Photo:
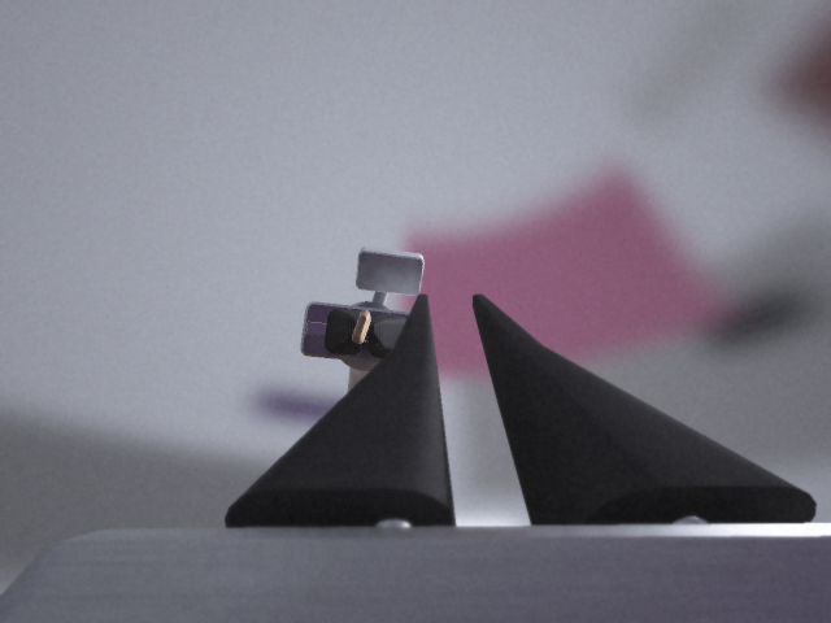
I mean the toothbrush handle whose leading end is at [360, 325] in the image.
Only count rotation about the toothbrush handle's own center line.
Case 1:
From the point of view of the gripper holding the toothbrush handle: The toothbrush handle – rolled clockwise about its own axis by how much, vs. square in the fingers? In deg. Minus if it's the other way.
-13
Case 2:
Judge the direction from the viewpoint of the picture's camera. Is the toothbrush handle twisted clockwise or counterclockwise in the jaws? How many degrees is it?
13° clockwise
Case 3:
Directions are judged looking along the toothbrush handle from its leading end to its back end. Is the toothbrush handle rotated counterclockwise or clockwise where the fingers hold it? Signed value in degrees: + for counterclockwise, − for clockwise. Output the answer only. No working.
-13
